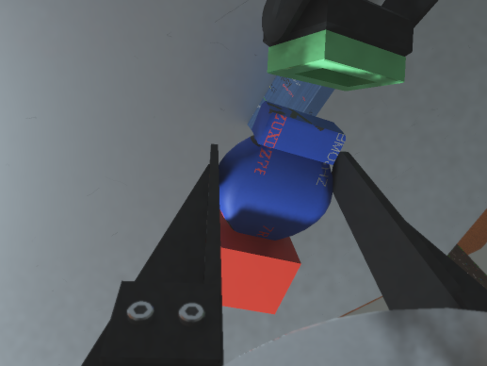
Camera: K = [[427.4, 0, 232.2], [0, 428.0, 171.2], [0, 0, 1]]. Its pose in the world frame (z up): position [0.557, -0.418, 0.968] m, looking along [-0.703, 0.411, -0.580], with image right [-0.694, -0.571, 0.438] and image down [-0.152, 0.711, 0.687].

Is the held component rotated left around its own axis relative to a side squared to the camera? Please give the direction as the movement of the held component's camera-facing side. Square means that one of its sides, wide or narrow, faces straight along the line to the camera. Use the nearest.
no
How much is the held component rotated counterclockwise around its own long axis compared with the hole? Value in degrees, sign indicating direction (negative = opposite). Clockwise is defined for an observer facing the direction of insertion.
22
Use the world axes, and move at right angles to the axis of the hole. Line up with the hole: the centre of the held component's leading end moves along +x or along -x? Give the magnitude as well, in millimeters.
-x, 16.3 mm
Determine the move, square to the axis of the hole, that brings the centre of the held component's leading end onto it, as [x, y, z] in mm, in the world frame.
[-16.3, -2.2, -0.5]
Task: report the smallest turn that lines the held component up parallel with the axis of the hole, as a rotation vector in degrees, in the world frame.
[29, 5, -1]
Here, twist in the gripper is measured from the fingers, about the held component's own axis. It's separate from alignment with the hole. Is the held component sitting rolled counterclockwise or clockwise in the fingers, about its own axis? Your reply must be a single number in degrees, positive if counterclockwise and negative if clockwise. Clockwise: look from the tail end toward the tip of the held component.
-6
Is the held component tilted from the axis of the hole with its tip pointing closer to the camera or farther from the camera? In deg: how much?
closer, 21°
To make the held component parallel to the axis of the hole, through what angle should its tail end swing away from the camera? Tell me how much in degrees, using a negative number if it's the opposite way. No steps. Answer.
-21
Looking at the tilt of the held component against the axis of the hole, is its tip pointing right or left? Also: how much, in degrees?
right, 21°
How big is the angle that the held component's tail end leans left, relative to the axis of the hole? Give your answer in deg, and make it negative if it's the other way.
21
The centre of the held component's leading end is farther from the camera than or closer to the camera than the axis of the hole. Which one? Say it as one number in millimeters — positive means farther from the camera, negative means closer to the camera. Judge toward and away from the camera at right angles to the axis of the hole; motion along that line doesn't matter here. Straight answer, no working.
-13.0
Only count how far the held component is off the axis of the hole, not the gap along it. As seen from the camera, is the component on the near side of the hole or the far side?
near
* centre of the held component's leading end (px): (305, 117)
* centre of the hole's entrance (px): (336, 78)
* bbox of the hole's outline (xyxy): [294, 67, 377, 86]
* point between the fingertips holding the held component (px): (275, 162)
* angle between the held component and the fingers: 90°
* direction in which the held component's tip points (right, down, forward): [0.34, -0.85, -0.40]
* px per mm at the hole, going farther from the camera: 0.6
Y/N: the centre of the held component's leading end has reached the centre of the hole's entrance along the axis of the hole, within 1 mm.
no
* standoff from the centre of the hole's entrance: 16.3 mm
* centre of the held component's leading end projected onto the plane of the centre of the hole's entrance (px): (307, 69)
